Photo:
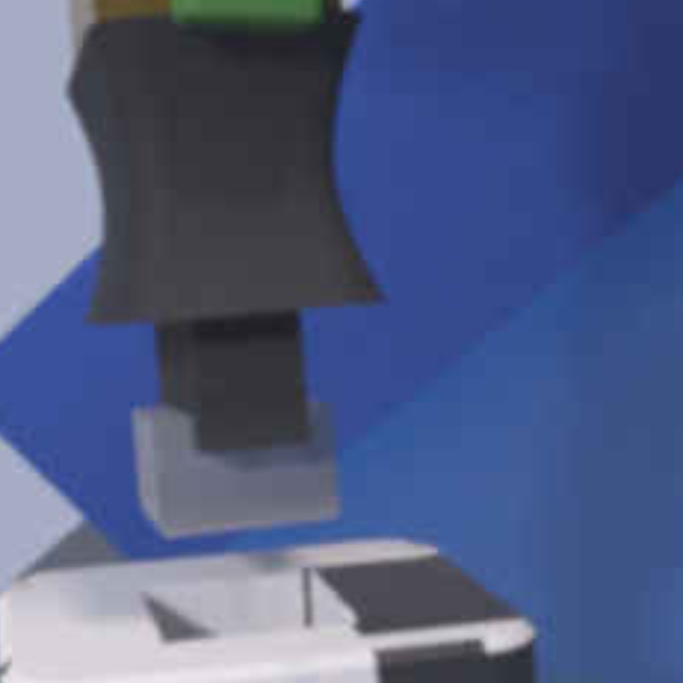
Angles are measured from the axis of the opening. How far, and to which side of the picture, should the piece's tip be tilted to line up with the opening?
2° to the left

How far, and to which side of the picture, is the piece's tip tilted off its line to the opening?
2° to the right

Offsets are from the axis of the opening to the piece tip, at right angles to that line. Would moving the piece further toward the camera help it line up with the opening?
Yes

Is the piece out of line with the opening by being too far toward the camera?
No

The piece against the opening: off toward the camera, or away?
away

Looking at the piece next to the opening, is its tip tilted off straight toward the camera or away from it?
Its tip is tilted off toward the camera.
